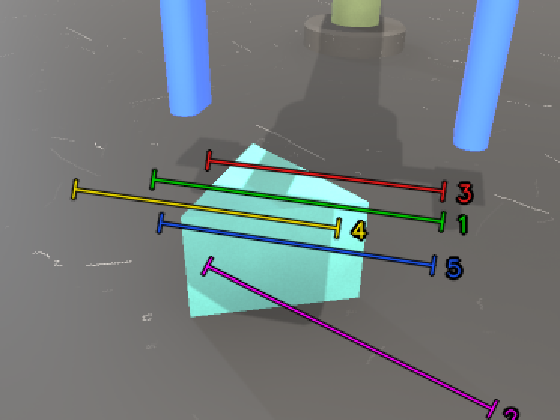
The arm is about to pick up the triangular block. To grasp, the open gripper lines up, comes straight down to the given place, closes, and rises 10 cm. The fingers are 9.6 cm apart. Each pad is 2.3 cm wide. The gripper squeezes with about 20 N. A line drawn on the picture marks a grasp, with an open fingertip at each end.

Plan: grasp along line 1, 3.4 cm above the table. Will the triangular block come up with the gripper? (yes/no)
yes
